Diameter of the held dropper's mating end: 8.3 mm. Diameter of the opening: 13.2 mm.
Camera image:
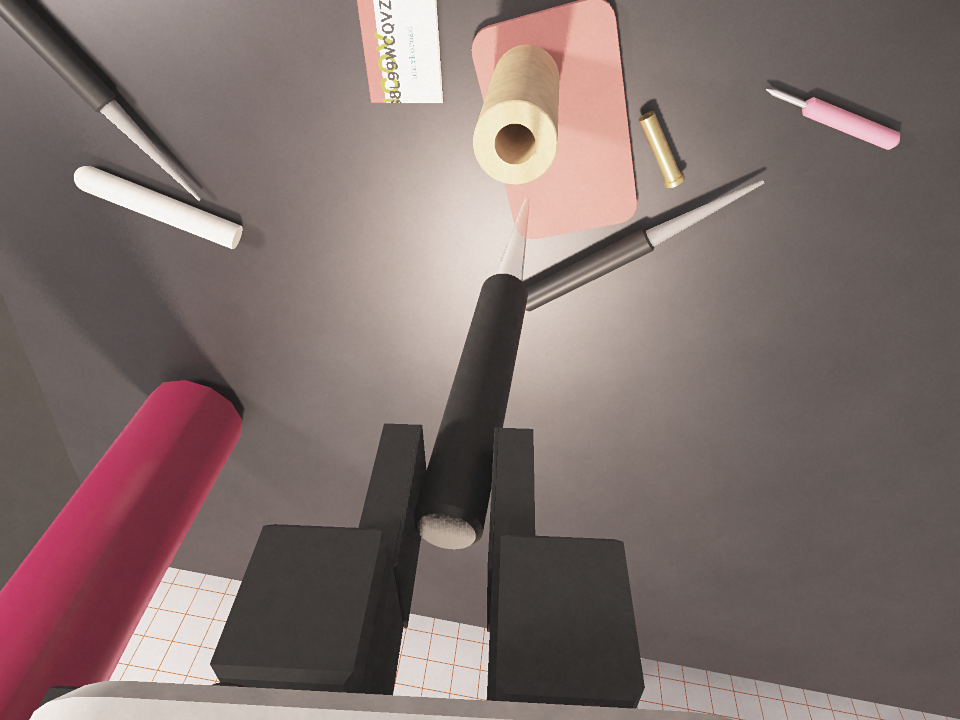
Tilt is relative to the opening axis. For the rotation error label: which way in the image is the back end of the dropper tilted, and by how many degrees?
Left, 3°

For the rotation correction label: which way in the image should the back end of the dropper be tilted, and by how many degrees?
Right, 3°

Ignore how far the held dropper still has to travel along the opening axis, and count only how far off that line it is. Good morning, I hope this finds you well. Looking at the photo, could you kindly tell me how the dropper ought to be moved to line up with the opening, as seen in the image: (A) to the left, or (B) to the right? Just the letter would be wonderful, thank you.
A

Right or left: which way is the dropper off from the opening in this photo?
It's off to the right.

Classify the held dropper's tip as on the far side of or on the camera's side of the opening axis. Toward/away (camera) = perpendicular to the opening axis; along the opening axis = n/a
Far side

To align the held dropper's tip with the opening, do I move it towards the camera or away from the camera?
Towards

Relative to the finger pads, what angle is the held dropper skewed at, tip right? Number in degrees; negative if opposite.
6
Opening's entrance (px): (514, 144)
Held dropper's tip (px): (527, 199)
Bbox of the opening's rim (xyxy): [494, 123, 535, 164]
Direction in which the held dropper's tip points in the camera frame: [0.16, -0.63, 0.76]
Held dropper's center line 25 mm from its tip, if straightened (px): (523, 238)
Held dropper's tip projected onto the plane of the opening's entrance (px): (529, 181)
